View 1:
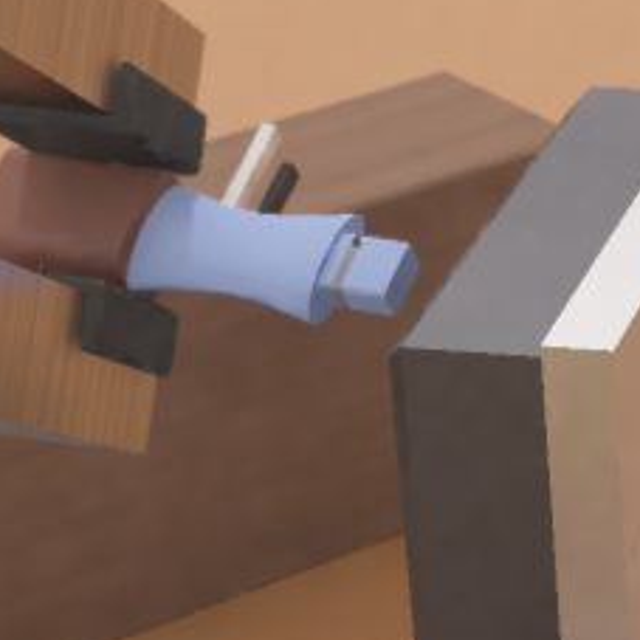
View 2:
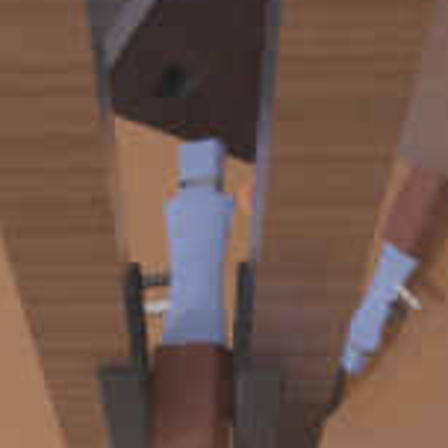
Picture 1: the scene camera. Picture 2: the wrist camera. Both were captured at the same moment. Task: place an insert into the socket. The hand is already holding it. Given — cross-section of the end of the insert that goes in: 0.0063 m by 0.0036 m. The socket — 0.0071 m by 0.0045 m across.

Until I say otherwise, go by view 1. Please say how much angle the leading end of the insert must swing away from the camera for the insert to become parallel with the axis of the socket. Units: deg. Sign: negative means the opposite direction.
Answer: 10

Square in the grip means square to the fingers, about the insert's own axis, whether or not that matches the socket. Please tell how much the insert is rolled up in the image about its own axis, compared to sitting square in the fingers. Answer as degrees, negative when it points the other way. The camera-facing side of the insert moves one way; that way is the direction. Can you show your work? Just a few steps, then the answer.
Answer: Across its leading end, its midline runs from (388, 307) to (415, 252)
Square in the fingers, that would run from (395, 313) to (409, 246)
So it's rolled about 27° up in the image
=> 27

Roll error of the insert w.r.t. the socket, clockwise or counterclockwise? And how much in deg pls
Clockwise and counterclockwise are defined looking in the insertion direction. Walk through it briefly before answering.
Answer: Across its leading end, its midline runs from (388, 307) to (415, 252)
Matched to the socket, that would run from (385, 293) to (419, 266)
So it's rolled about 31° clockwise
=> 31 deg clockwise

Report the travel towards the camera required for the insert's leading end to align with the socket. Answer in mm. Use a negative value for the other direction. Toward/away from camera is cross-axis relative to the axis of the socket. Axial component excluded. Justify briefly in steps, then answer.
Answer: View 1: leading end at (402, 280), socket at (546, 254)
View 2: leading end at (203, 147), socket at (174, 84)
Let g be the gap along the axis, d the offset away from view 1's camera, and s the offset downward in view 1
s ≈ 3.1 mm
In view 1 it looks 12.9 mm out along the axis: 0.96 g - 0.28 d = 12.9
In view 2 it looks 7.2 mm out along the axis: 0.83 g + 0.55 d + 0.07 s = 7.2
Solving: g = 11.9 mm, d = -5.3 mm
=> -5.3

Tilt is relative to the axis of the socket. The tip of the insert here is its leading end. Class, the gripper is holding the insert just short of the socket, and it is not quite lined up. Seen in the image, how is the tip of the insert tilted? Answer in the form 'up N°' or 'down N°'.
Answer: down 5°

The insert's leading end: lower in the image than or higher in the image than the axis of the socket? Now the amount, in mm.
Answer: 3.1 mm lower

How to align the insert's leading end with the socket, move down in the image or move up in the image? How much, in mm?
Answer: 3.1 mm up
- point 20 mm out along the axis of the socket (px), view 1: (340, 242)
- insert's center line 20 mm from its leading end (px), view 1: (217, 248)
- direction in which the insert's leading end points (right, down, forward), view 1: [0.89, 0.15, -0.44]
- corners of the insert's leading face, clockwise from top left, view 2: (178, 144), (216, 138), (227, 149), (190, 155)
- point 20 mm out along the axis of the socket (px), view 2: (182, 227)
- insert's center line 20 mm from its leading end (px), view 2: (196, 301)
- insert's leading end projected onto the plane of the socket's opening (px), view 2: (198, 58)
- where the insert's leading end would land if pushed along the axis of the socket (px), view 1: (527, 288)
